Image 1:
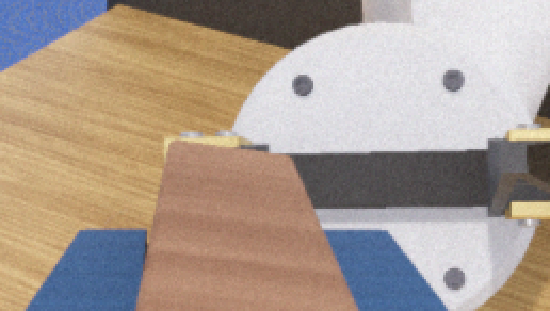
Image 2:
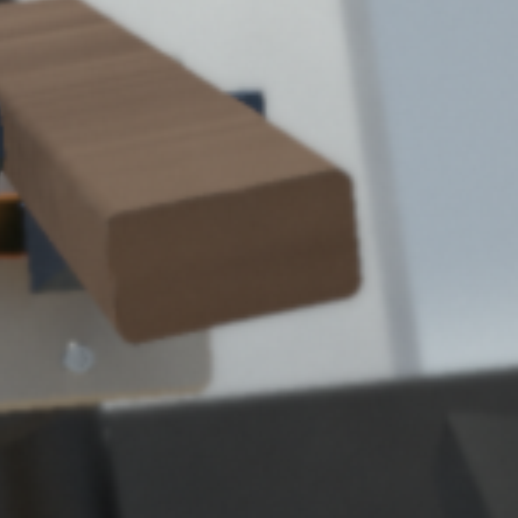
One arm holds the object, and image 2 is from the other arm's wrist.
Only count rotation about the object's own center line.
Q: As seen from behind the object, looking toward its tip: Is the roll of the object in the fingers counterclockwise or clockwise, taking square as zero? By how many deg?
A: 8° clockwise

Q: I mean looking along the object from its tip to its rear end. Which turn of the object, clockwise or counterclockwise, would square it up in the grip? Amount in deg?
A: 8° clockwise

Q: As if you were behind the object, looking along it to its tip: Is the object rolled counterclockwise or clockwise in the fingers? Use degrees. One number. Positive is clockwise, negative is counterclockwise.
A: 8

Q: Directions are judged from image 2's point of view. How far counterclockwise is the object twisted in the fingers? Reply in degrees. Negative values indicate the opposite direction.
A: 8
